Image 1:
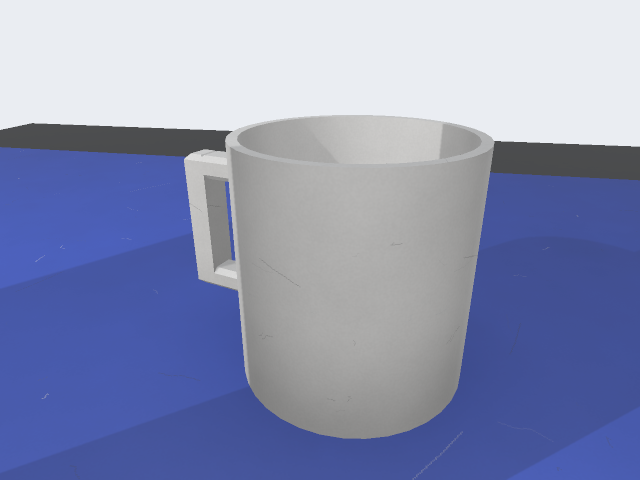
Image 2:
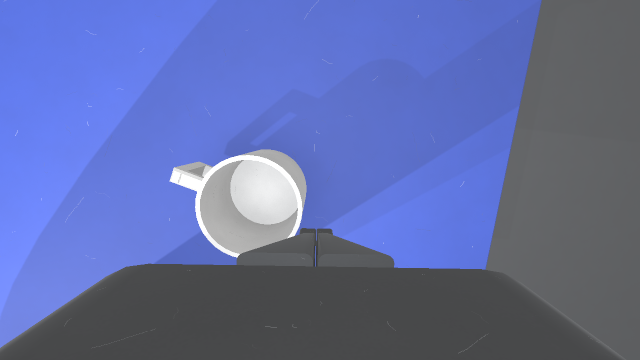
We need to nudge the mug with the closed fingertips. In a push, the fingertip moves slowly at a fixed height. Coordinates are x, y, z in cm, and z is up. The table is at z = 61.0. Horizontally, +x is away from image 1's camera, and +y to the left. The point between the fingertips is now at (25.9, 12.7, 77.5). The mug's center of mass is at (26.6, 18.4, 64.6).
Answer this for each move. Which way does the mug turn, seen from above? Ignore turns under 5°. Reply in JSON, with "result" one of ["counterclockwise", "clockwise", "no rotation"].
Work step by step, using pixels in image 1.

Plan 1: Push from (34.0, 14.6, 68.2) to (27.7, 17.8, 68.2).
Center of mass: (338, 270)
Path: (412, 132) to (355, 165)
The line of the push goes through the center of mass.
That leaves almost no lever to turn it.
Answer: {"result": "no rotation"}
